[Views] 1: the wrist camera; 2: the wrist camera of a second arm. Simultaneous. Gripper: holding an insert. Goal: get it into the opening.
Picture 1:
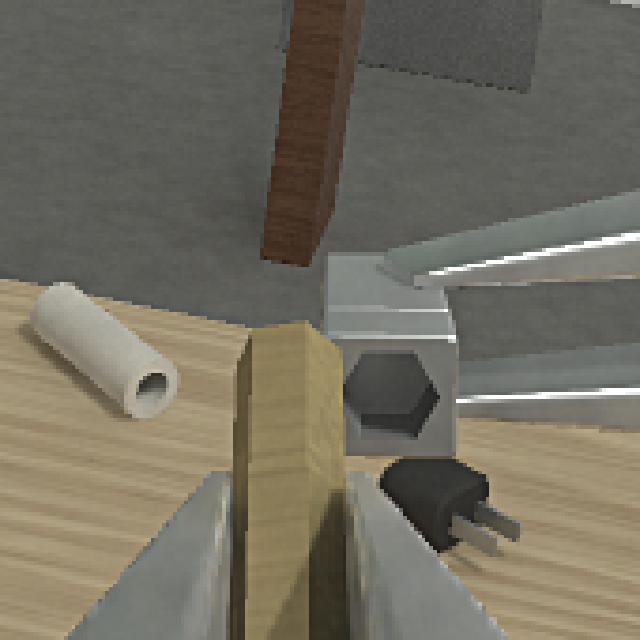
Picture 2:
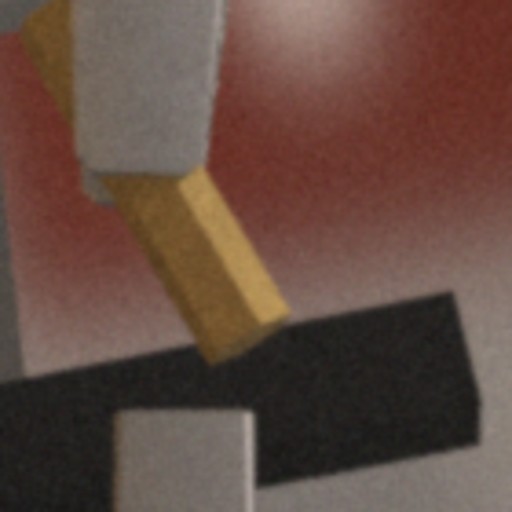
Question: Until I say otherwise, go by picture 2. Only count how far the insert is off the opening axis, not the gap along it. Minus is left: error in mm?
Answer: 7.1 mm

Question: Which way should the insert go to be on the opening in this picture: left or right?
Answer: left

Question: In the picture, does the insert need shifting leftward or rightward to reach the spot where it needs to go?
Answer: It needs shifting leftward.

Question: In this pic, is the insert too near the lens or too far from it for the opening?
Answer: Too far

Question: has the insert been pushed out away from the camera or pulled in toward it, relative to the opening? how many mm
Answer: pushed out away from the camera, 10.9 mm

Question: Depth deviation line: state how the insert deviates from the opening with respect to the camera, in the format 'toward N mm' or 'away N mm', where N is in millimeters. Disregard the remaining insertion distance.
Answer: away 10.9 mm

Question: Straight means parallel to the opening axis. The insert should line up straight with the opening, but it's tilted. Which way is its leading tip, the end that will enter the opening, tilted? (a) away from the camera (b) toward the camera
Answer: a

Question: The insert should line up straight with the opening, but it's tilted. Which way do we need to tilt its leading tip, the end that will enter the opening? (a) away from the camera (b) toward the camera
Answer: b

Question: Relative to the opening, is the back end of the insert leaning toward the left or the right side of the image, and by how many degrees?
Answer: Toward the left side, 30 degrees

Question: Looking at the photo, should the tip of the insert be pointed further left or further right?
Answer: It should be pointed further left.

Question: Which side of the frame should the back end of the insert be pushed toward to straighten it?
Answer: Right
